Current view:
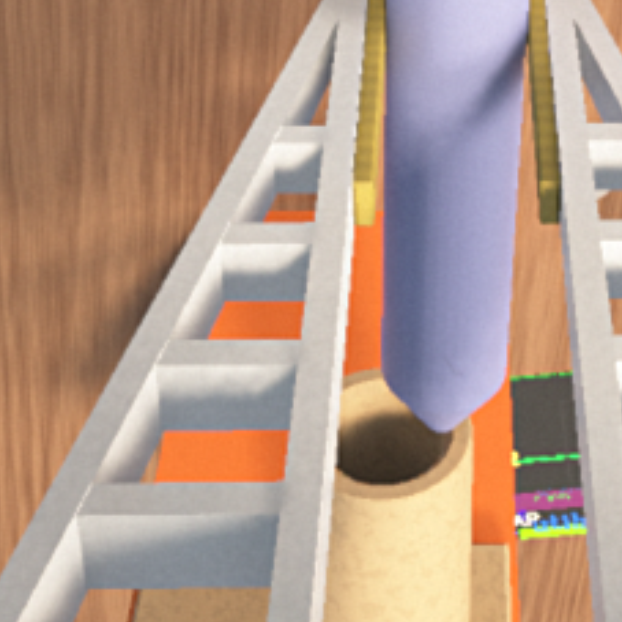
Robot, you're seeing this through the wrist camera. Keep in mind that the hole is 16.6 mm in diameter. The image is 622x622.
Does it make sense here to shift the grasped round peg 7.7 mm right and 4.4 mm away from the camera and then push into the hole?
No. That move goes the wrong way. Move the grasped round peg 7.7 mm left and 4.4 mm away from the camera. Then slide it straight in.

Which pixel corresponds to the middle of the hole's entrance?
(384, 430)

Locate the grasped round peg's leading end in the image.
(441, 420)

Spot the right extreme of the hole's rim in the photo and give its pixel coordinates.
(444, 429)

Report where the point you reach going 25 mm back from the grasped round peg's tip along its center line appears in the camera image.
(447, 276)

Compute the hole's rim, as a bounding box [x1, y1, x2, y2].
[324, 386, 444, 478]

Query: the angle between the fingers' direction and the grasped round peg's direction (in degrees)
90

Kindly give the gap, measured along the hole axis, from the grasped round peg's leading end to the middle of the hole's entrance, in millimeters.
6.4

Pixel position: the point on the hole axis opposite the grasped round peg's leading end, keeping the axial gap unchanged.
(384, 396)

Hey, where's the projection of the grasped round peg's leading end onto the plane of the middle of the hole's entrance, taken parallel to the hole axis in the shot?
(441, 454)

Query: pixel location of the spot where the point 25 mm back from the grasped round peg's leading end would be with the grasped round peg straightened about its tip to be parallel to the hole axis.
(442, 276)

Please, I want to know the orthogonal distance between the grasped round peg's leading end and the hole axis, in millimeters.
8.9

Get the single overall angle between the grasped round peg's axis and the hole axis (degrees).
1
